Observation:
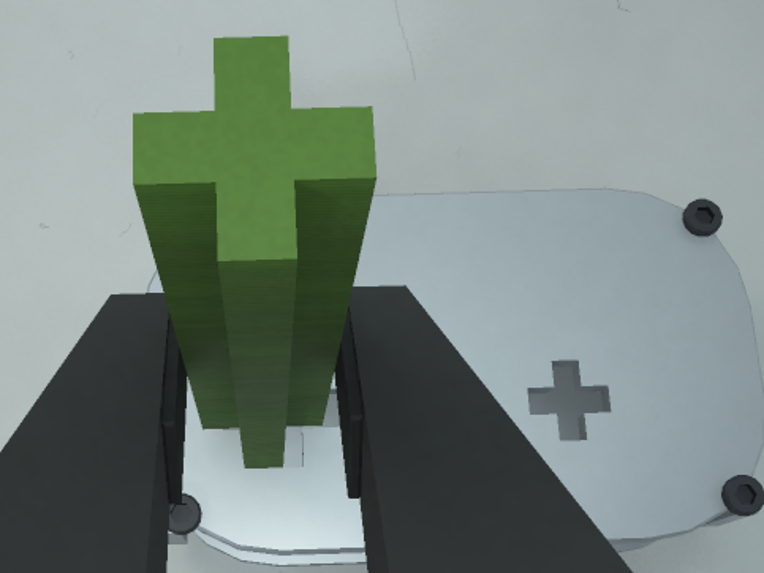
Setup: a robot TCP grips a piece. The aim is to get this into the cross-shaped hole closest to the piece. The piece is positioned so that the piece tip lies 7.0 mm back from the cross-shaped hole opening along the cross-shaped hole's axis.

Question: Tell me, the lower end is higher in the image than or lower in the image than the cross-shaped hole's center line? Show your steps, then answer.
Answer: Lower end at (262, 408), cross-shaped hole at (281, 409)
Gap along the axis ≈ 7.0 mm
Pushed straight in, it lands at (262, 418)
Its miss has a component of 9.3 px toward the bottom of the picture
Scale that way ≈ 7.14 px/mm
Offset = 9.3 / 7.14 = 1.3 mm
=> Lower

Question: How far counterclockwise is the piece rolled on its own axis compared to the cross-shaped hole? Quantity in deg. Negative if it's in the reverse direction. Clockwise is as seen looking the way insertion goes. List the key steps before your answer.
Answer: Across its lower end, its midline runs from (202, 410) to (321, 406)
Matched to the cross-shaped hole, that would run from (202, 410) to (321, 406)
So it's rolled about 0°
=> 0

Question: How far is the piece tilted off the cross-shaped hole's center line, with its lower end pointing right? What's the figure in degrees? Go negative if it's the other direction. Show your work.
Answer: Lower end at (262, 408)
50 mm back along its center line: (258, 304)
If it were straight, that would be at (258, 304)
The difference has a component of 0.0 px left
At about 10.57 px/mm, that's 0.0 / 10.57 = 0.0 mm
Its back end leans asin(0.0 / 50) = 0° that way
=> 0

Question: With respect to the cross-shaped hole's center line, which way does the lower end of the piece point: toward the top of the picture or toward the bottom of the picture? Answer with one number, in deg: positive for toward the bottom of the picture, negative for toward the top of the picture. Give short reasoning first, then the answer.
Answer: Lower end at (262, 408)
50 mm back along its center line: (258, 304)
If it were straight, that would be at (258, 304)
The difference has a component of 0.1 px toward the bottom of the picture
At about 10.17 px/mm, that's 0.1 / 10.17 = 0.0 mm
Its back end leans asin(0.0 / 50) = 0° that way
=> 0
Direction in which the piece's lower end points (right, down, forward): [-0.01, 0.31, 0.95]
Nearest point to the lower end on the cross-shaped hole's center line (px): (282, 398)
